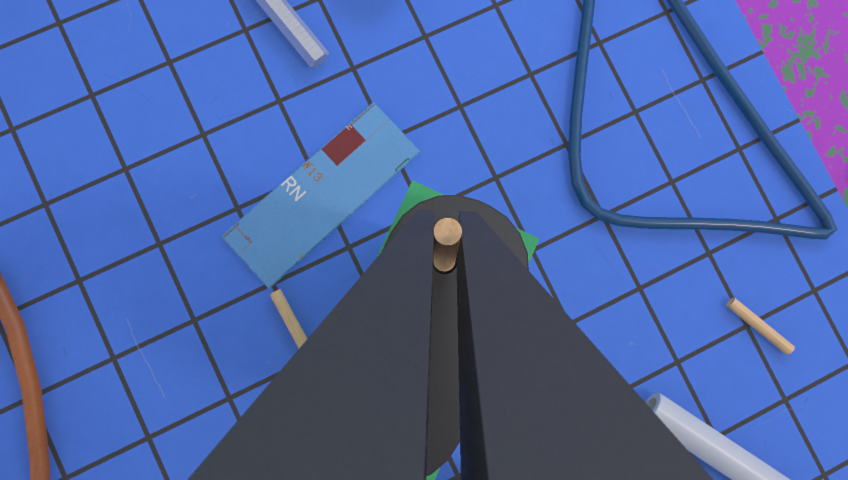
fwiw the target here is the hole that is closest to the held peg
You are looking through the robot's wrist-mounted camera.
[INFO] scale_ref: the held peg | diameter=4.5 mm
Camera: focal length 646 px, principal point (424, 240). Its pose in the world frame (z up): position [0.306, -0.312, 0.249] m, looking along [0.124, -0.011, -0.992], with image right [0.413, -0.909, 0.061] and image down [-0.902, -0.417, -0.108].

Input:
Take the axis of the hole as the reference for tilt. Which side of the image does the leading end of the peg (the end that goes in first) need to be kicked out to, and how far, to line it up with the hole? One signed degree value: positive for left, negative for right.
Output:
4°
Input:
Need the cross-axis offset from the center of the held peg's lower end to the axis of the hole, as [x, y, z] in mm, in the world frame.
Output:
[0.1, -0.2, 0.0]
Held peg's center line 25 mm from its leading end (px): (447, 237)
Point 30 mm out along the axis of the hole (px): (461, 247)
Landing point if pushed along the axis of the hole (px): (443, 261)
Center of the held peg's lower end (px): (444, 260)
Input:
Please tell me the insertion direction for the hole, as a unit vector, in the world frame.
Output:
[0.00, 0.00, -1.00]
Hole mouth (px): (444, 261)
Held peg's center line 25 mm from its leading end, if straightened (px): (458, 248)
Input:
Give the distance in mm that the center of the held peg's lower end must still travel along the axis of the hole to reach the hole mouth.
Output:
Hard to tell when looking along the axis: probably 0 to 13 mm. A look from the side would help.
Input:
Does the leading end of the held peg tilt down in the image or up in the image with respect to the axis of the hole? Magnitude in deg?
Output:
Down, 5°
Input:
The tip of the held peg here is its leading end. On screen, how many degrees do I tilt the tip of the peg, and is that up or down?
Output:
5°, up
